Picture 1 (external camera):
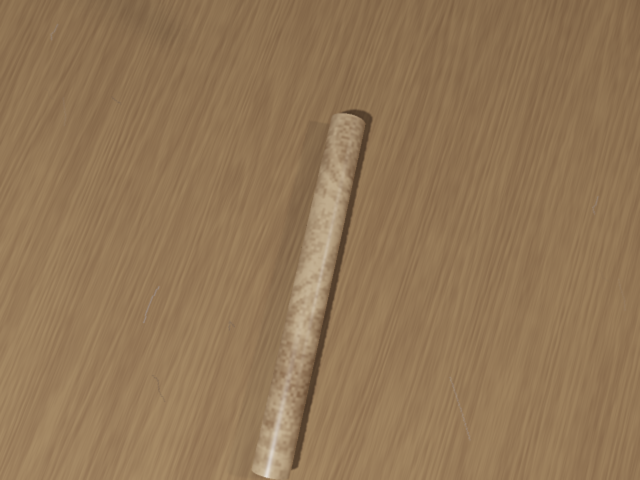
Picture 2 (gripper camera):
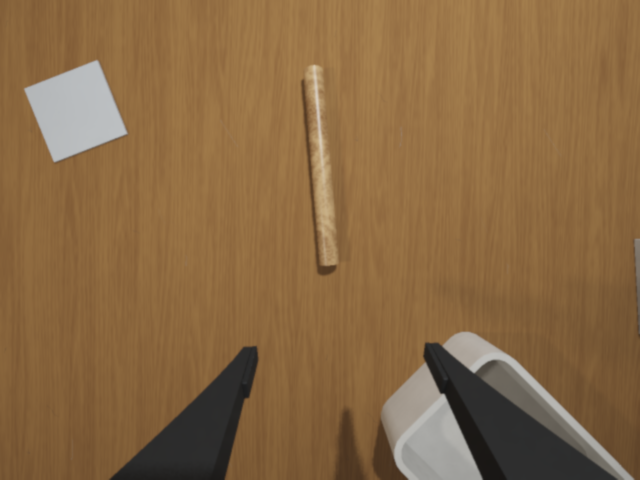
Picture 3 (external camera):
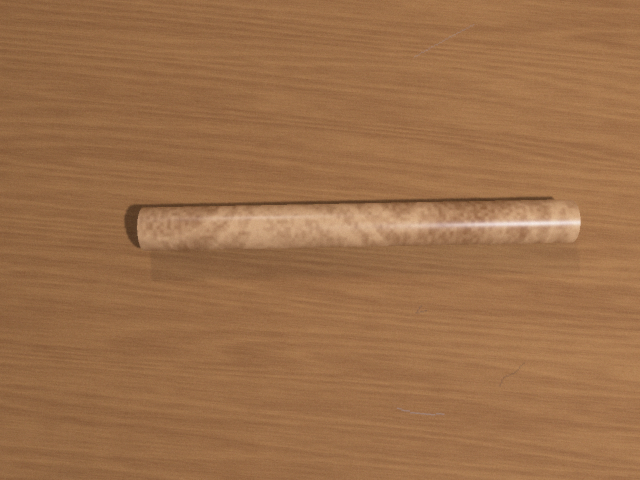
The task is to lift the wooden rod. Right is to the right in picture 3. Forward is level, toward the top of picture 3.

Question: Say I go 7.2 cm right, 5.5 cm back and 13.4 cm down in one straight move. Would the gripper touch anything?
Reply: Yes.
